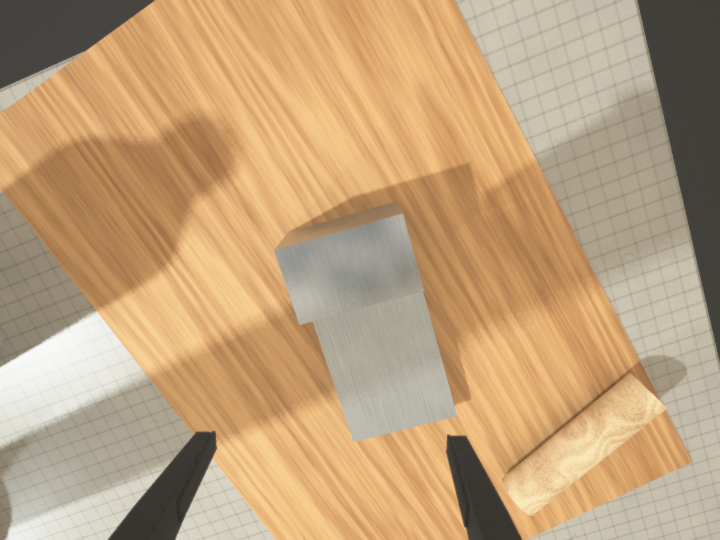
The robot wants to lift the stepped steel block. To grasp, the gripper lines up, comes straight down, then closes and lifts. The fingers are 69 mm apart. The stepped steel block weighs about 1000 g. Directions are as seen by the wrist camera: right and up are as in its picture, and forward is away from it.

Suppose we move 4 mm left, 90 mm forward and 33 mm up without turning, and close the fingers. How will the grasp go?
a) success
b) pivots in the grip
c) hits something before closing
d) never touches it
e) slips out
e

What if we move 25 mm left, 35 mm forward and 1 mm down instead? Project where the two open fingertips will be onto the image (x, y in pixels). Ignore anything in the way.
(175, 412) and (363, 415)

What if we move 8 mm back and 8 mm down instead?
(209, 475) and (451, 479)
